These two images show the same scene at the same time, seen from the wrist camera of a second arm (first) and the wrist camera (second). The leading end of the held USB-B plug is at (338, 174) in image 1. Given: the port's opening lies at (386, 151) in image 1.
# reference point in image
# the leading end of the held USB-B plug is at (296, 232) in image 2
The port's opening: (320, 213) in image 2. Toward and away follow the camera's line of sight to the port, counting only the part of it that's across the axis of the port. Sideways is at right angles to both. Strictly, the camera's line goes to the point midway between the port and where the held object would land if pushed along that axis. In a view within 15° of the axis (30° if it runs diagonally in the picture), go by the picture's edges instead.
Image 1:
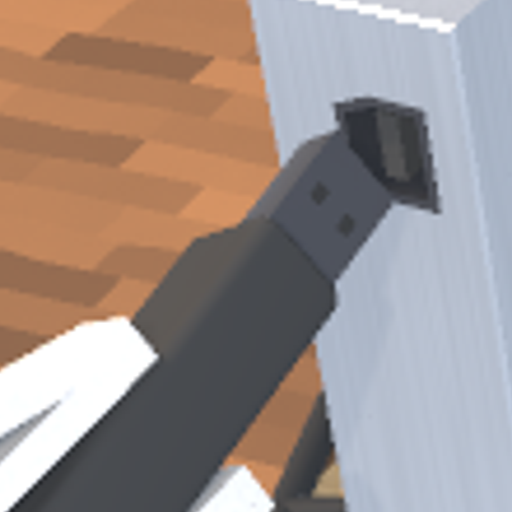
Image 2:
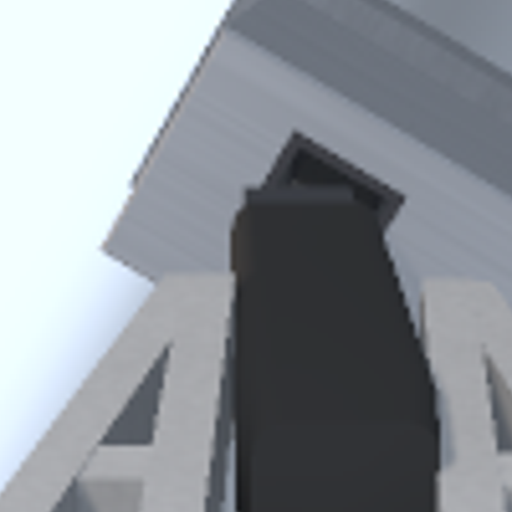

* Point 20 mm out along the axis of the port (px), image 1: (244, 273)
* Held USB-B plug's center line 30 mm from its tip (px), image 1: (154, 420)
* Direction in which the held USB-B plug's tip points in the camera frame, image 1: [0.41, -0.69, 0.60]
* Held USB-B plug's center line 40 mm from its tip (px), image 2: (329, 429)
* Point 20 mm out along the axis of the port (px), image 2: (284, 284)
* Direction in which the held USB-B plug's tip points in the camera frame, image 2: [-0.07, -0.31, 0.95]
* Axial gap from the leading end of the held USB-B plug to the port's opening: 5.7 mm
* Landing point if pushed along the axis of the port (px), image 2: (306, 214)
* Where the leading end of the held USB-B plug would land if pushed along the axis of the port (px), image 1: (378, 140)

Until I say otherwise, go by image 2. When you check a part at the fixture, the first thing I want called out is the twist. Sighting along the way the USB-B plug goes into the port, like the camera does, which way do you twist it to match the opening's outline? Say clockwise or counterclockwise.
clockwise

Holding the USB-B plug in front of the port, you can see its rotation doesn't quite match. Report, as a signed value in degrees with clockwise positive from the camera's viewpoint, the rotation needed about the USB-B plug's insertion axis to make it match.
+29 degrees

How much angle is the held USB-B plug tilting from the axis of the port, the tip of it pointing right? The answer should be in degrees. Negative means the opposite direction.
-10

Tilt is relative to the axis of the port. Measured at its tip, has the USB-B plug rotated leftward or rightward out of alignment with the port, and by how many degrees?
Leftward, 10°

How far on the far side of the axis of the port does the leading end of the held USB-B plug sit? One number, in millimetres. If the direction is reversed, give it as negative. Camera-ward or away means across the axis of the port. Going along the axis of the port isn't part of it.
0.6
